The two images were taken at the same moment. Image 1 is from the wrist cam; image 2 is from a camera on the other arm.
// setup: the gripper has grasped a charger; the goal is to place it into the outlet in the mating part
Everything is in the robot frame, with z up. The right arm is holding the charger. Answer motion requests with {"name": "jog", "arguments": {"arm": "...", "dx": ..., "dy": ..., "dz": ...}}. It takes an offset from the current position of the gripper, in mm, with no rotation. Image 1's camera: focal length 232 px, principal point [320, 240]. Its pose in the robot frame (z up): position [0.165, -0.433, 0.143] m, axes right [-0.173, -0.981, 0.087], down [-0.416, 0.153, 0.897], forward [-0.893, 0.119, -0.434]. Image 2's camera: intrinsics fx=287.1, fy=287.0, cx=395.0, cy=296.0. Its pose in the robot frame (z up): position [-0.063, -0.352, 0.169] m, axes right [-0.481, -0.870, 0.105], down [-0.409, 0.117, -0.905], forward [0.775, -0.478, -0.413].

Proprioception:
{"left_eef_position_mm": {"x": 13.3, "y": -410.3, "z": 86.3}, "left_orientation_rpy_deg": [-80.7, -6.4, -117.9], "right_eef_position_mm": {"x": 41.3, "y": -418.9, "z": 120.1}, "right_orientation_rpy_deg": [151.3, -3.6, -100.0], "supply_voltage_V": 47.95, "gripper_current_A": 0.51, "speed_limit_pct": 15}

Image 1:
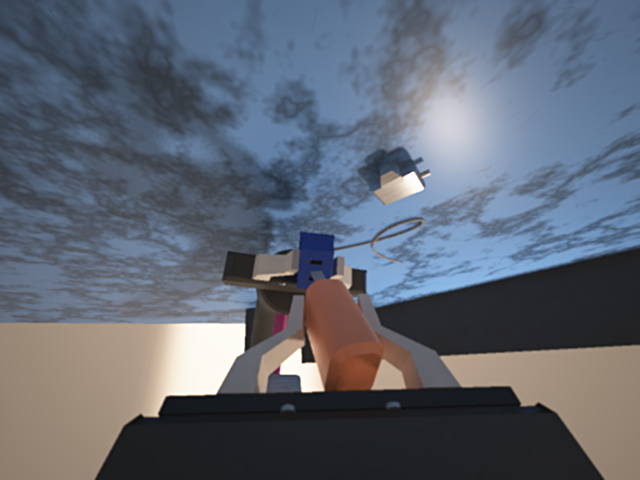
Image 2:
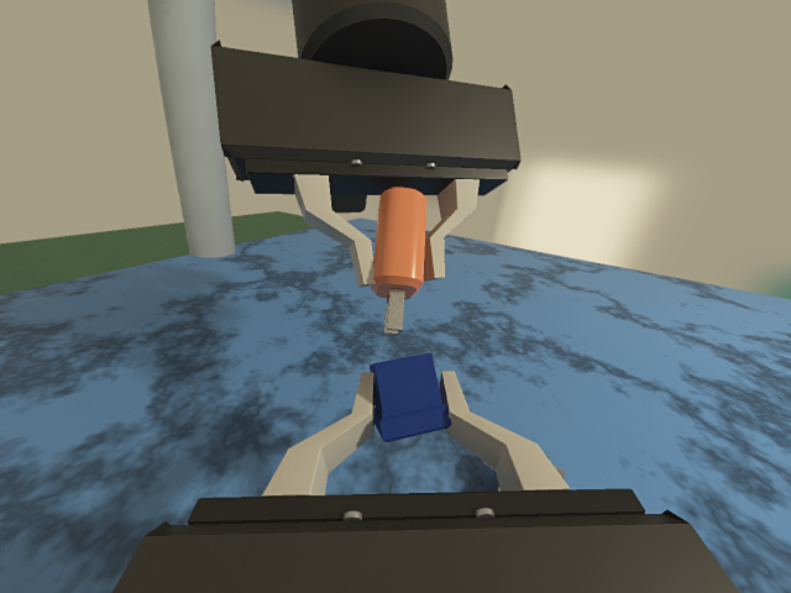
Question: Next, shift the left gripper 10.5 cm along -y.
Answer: {"name": "jog", "arguments": {"arm": "left", "dx": 0.0, "dy": -105.0, "dz": 0.0}}

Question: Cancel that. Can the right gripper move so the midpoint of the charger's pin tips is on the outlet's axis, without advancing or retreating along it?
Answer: {"name": "jog", "arguments": {"arm": "right", "dx": 0.0, "dy": 0.1, "dz": 0.0}}
